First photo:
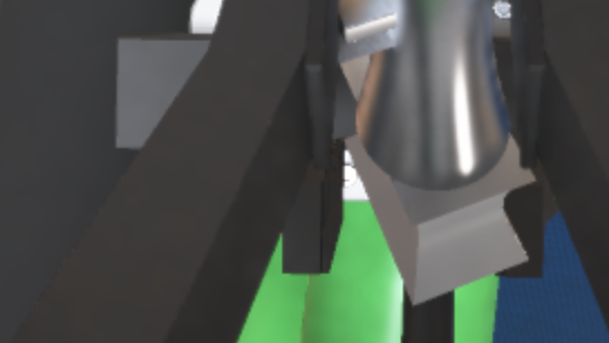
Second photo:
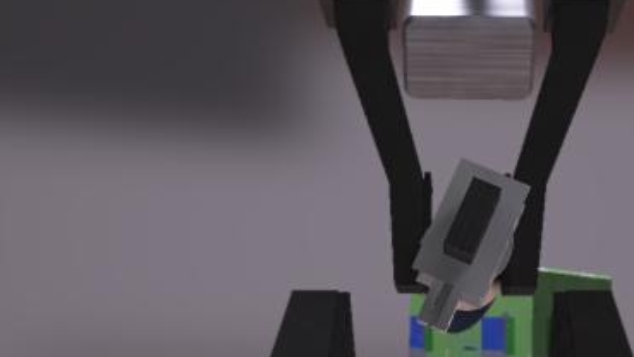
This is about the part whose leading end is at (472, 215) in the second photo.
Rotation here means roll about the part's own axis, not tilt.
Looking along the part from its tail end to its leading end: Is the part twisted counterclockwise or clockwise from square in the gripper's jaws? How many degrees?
Counterclockwise, 22°
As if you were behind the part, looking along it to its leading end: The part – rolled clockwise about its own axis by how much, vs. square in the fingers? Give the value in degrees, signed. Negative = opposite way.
-22
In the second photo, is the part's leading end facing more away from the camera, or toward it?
Toward
